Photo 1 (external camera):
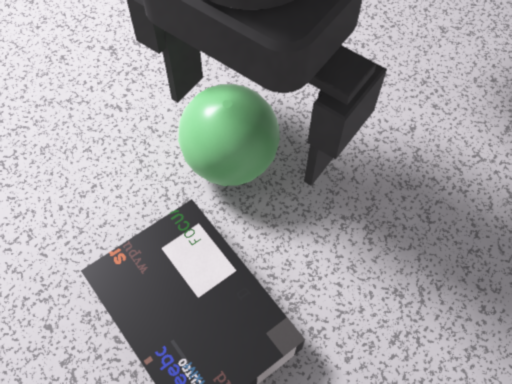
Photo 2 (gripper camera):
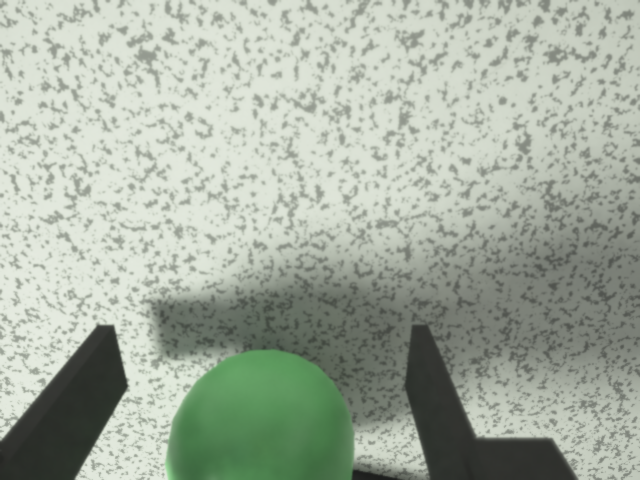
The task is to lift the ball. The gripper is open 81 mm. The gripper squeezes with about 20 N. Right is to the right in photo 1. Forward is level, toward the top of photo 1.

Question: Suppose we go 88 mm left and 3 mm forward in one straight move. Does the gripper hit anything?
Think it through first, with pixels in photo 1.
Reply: Path of the gripper's tip: [250, 126] to [81, 122]
Height above the table: 11 mm to 11 mm
After 19 mm, a finger hits the ball at [266, 163].
Answer: Yes.
